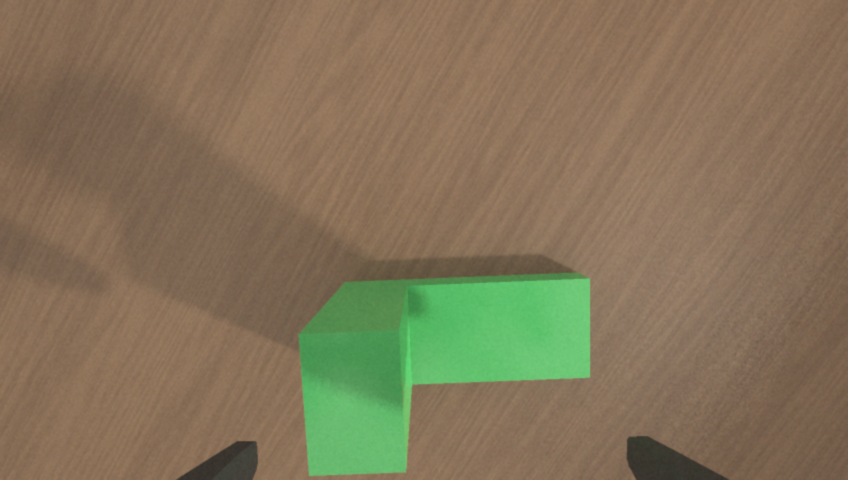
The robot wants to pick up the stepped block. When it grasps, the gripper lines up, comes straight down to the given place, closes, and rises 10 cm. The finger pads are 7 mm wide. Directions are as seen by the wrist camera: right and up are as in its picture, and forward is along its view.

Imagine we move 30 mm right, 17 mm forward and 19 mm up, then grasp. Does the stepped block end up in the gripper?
No.

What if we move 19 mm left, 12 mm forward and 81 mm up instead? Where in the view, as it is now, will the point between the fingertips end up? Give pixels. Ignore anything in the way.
[375, 153]

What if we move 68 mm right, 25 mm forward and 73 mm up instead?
[649, 185]
